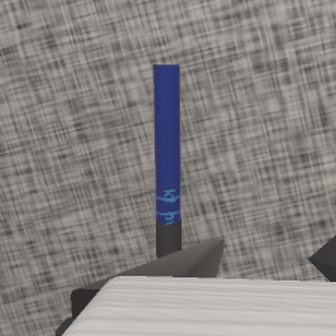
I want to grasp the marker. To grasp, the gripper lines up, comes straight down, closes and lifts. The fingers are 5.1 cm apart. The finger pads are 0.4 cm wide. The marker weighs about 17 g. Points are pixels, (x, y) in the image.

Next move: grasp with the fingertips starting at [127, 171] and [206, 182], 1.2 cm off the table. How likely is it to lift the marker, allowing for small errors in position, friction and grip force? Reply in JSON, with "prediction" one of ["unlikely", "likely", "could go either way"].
{"prediction": "could go either way"}
